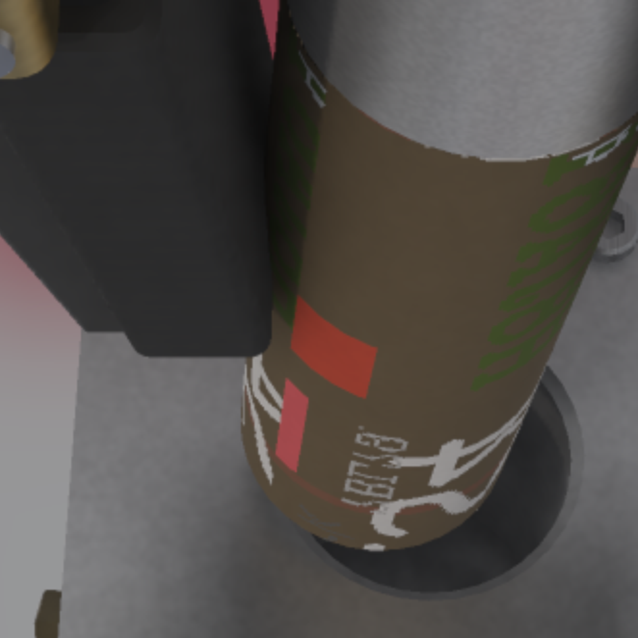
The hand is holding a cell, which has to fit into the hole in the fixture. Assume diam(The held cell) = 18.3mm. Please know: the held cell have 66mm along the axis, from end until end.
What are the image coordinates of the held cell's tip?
(374, 425)
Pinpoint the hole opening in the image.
(429, 452)
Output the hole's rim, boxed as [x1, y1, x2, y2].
[286, 323, 571, 587]
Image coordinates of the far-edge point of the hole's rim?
(436, 323)
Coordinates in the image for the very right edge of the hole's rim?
(572, 460)
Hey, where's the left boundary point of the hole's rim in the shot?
(285, 444)
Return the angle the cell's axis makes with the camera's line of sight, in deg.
23
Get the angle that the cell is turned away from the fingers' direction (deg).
12
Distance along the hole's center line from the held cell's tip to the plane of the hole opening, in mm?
2.9 mm
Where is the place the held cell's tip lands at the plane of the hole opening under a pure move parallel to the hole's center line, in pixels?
(374, 442)
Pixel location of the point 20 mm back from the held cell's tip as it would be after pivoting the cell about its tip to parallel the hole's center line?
(378, 293)
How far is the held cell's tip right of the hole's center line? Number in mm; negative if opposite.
-3.8
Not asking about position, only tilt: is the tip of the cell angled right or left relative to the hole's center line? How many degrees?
5° left
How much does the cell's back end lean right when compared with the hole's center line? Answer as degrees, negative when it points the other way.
5
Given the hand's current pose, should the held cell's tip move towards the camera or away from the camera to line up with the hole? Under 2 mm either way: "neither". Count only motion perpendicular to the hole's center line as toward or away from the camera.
neither
